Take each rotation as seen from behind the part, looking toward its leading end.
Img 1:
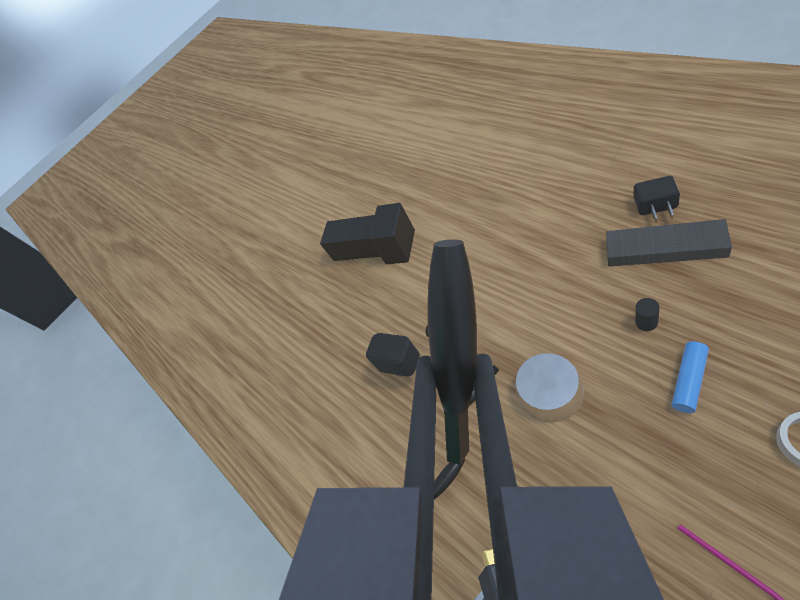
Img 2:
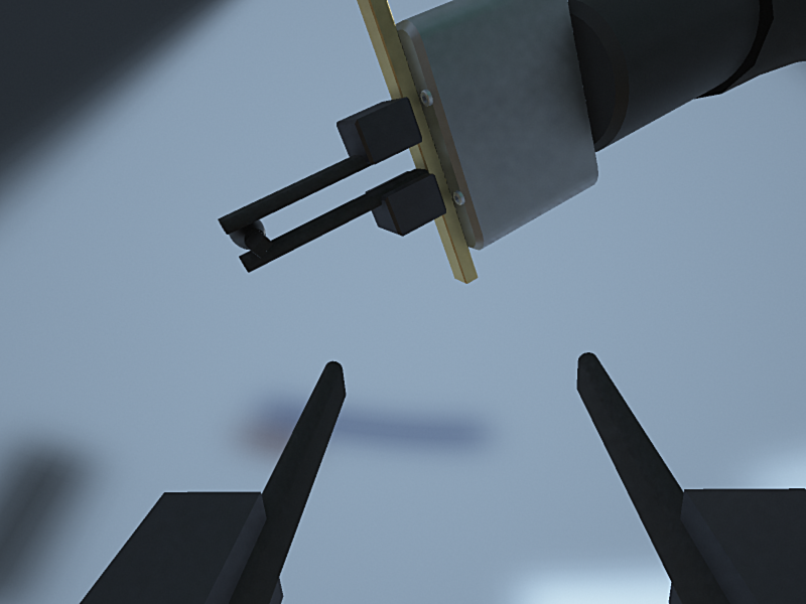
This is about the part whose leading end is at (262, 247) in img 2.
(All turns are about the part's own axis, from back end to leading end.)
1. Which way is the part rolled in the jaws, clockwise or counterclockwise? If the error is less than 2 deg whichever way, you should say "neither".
clockwise
